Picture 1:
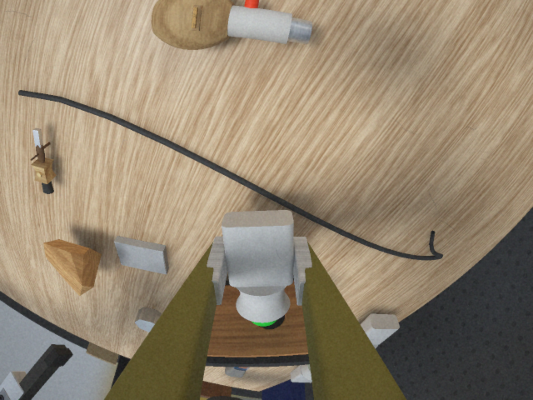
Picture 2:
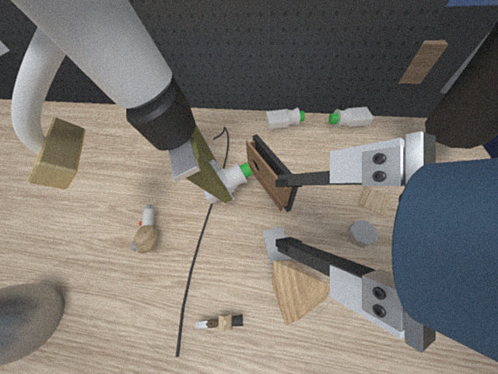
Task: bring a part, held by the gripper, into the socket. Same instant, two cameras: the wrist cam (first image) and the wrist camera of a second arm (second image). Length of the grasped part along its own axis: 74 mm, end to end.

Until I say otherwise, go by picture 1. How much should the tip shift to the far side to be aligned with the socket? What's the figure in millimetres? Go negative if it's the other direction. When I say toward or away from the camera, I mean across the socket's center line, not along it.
4.6
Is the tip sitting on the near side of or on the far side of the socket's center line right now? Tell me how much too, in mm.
4.6 mm to the near side
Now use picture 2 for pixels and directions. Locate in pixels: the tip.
[249, 168]
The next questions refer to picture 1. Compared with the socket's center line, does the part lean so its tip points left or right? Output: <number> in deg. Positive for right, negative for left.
-10
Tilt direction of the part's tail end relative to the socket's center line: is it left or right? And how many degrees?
10° right
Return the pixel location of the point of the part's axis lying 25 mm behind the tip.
[262, 288]
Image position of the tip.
[263, 315]
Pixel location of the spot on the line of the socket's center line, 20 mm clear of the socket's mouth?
[265, 301]
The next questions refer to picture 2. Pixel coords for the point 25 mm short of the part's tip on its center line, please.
[235, 176]
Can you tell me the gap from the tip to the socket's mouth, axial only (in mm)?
10.8
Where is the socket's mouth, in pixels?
[255, 166]
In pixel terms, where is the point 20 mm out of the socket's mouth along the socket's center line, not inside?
[243, 171]
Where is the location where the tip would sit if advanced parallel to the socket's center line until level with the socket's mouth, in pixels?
[256, 164]
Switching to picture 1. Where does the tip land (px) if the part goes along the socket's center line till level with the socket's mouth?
[266, 322]
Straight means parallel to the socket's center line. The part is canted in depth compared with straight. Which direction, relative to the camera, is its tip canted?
Toward the camera
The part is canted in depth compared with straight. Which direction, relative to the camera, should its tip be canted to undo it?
Away from the camera
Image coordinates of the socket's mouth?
[270, 316]
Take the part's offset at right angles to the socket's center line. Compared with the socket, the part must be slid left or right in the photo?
Right
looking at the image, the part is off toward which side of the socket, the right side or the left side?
the left side
